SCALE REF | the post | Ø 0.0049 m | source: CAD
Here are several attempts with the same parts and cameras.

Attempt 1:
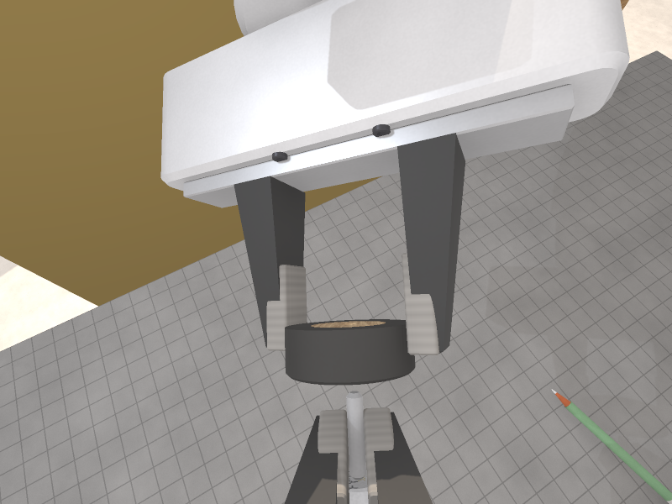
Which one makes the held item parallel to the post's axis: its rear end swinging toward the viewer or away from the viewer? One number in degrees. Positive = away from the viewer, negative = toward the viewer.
0
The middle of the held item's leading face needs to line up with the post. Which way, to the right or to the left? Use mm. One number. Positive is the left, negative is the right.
-0.8
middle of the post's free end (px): [354, 392]
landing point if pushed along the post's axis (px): [351, 393]

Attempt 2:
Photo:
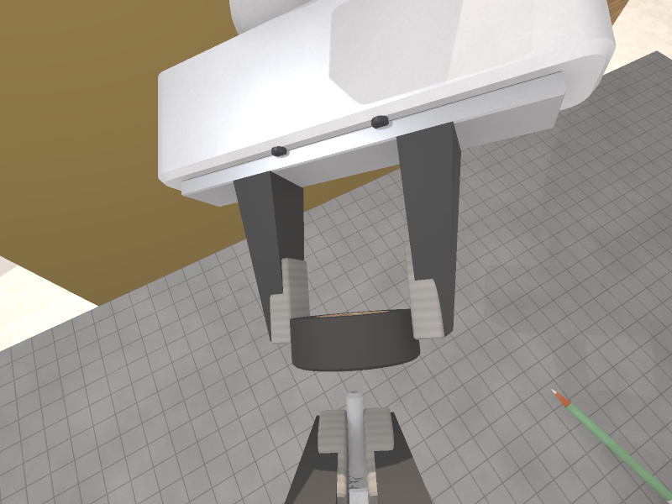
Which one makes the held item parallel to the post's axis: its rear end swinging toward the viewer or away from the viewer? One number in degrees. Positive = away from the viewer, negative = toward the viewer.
-1
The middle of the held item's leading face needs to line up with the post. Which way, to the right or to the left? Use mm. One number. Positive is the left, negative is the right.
1.1
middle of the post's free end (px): [354, 392]
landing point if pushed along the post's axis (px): [357, 393]

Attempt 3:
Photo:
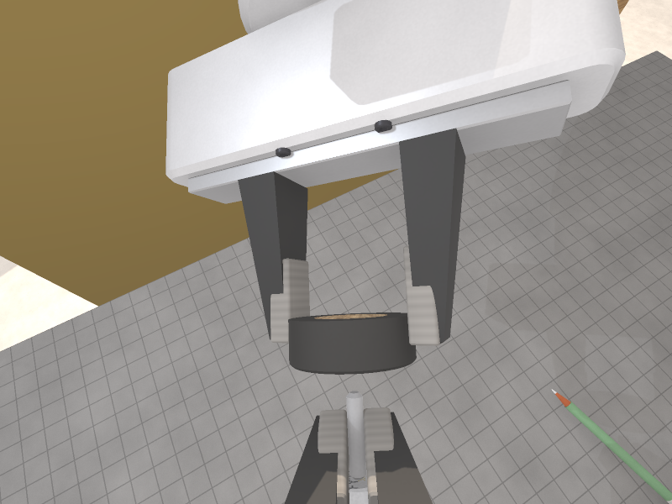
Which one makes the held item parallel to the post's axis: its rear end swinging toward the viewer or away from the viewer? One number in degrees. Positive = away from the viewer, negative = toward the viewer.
0
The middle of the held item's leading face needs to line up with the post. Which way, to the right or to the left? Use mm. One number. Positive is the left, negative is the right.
0.0
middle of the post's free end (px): [354, 392]
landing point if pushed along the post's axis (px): [354, 392]

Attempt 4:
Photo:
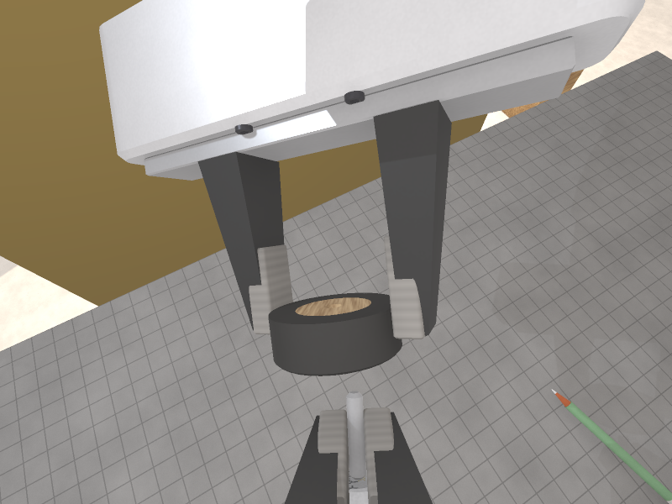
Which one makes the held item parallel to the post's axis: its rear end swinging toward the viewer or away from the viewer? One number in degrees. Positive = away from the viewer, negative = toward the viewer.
11
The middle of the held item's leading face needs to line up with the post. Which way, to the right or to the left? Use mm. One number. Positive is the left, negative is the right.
-4.2
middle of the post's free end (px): [354, 392]
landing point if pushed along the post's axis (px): [340, 394]

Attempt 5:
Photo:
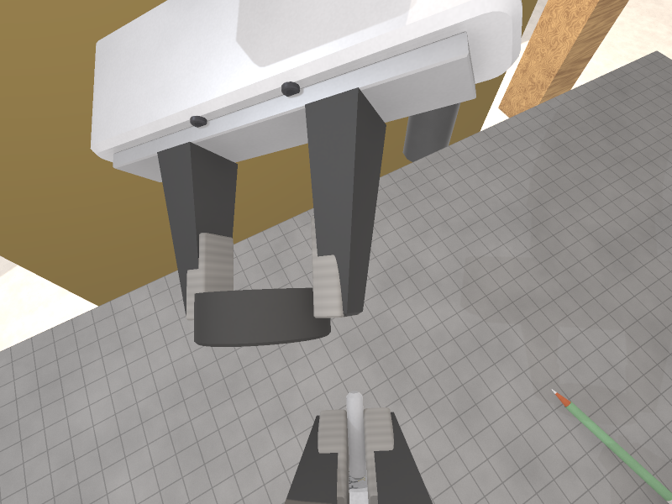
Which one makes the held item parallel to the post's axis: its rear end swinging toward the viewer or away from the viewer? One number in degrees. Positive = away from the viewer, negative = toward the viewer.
0
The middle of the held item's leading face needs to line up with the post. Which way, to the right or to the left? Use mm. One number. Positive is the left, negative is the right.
-25.4
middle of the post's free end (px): [354, 392]
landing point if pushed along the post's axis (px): [266, 401]

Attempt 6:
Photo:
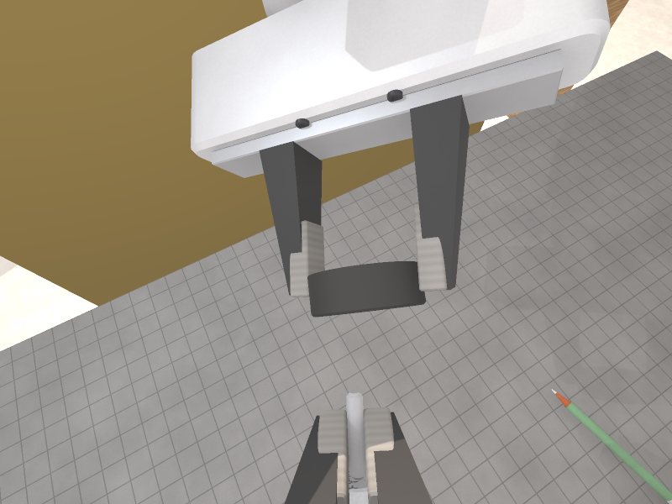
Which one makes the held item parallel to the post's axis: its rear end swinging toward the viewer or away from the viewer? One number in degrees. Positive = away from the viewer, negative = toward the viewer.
-2
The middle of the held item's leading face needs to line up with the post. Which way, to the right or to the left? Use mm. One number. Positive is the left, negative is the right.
5.7
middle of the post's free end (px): [354, 392]
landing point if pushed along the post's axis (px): [372, 384]

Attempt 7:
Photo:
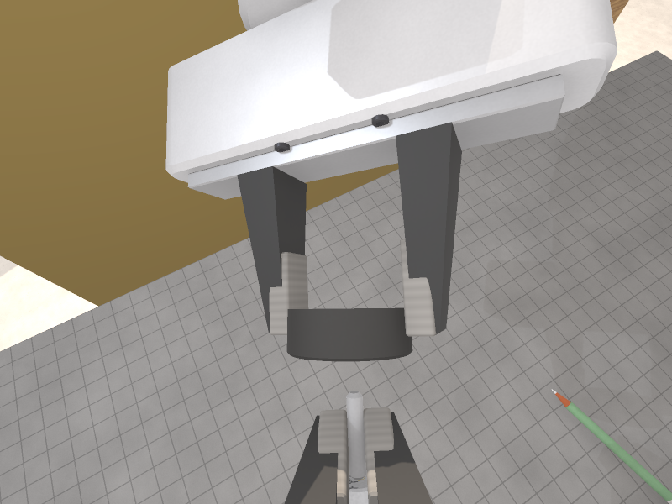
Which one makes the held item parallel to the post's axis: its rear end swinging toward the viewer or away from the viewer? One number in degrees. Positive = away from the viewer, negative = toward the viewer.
-2
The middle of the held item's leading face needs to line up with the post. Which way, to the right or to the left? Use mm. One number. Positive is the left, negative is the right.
-0.8
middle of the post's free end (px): [354, 392]
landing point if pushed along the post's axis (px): [351, 391]
